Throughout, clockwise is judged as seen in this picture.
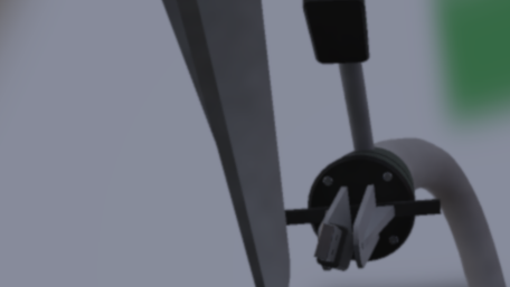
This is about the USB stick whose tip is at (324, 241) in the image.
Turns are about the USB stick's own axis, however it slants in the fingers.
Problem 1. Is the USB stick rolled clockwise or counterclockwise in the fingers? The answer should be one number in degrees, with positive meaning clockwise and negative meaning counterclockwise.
19.0
